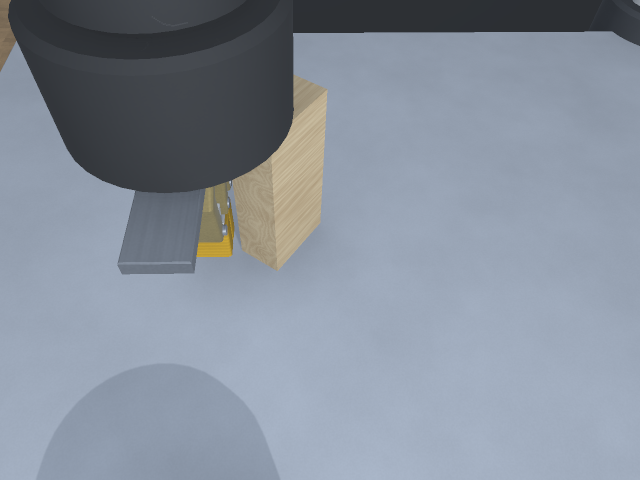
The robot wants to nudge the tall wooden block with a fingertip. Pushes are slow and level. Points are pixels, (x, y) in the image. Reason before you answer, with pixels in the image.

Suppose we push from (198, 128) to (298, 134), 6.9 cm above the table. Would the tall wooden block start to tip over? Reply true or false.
Center of mass: (279, 178)
The push is 6.9 cm up, and the edge of the base is 1.3 cm past the center of mass.
Tipping takes table friction over about 0.2, and most tables have more.
Answer: true
